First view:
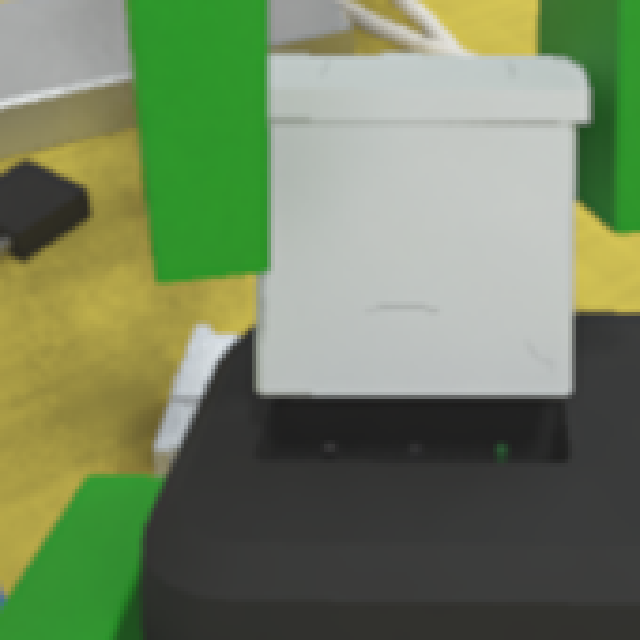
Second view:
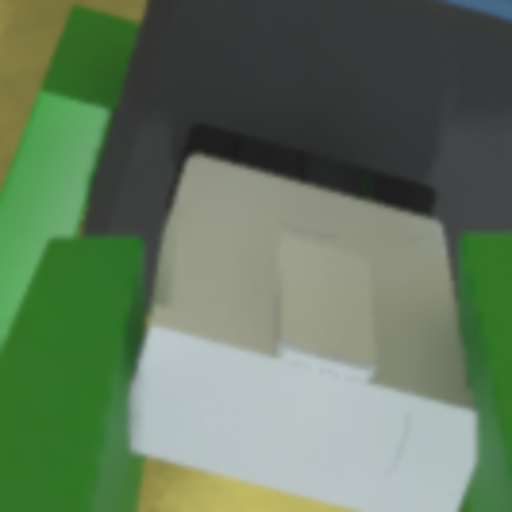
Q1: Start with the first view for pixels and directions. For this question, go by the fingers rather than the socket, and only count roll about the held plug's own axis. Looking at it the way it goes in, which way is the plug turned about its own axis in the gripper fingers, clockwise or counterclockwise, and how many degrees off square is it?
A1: 17° clockwise

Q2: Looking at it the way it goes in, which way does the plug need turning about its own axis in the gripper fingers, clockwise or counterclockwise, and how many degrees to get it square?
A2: 17° counterclockwise
